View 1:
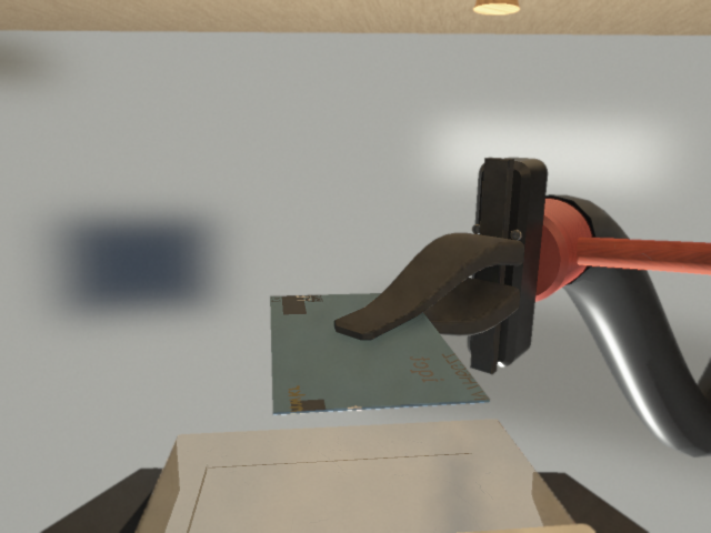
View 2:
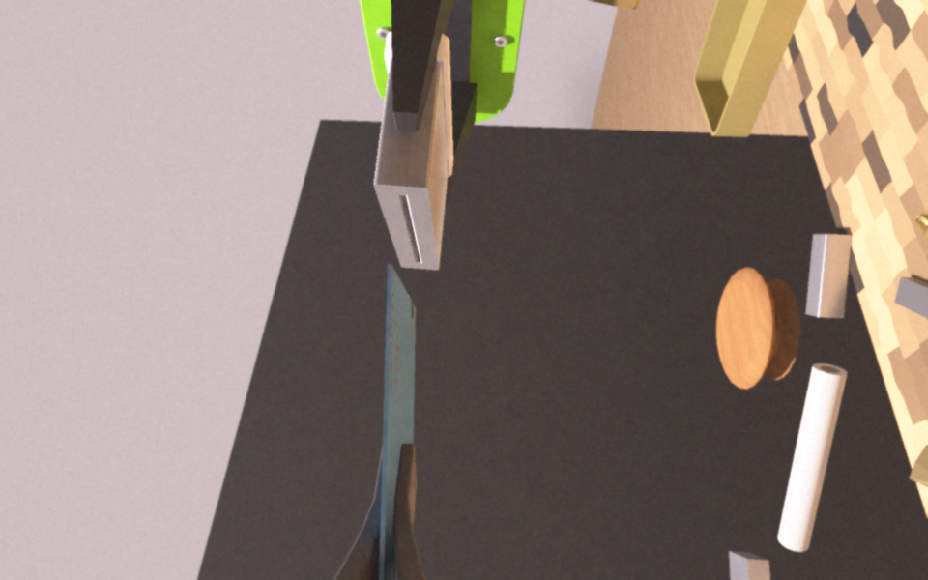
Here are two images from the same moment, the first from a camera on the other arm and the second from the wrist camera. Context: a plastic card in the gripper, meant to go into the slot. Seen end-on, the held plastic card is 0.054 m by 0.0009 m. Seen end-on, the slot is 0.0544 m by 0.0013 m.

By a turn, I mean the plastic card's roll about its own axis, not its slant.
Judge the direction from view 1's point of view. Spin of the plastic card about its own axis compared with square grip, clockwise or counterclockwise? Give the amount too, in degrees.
1° clockwise
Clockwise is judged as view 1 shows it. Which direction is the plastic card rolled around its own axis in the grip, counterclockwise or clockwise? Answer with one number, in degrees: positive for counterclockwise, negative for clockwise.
-1
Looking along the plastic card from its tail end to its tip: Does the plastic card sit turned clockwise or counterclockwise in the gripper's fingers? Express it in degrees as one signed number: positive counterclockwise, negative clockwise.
+1
